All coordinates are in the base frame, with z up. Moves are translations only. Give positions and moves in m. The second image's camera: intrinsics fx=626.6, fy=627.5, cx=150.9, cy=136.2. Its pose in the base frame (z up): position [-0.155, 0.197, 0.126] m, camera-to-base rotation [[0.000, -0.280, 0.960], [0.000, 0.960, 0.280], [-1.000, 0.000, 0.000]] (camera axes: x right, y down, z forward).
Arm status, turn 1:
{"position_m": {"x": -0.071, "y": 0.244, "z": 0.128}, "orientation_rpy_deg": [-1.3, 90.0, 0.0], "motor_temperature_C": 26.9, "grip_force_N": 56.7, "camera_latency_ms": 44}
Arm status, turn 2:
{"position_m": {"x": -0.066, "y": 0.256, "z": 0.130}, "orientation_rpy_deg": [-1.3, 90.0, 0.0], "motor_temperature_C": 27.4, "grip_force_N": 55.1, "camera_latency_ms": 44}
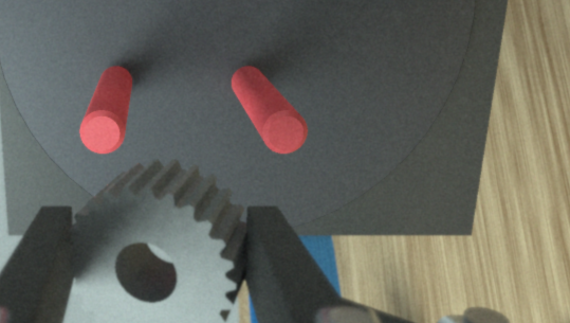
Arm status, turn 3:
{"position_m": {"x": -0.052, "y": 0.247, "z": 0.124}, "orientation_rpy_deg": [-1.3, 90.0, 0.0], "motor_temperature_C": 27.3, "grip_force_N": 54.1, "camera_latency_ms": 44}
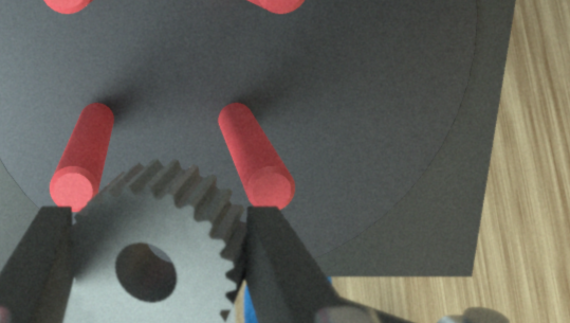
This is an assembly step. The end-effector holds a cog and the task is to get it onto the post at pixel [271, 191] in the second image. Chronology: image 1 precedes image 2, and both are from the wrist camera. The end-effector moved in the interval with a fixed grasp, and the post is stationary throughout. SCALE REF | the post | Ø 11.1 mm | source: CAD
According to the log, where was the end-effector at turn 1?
{"x": -0.071, "y": 0.244, "z": 0.128}
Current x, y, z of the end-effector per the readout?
{"x": -0.052, "y": 0.247, "z": 0.124}
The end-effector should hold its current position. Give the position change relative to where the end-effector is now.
{"x": 0.000, "y": 0.000, "z": 0.000}
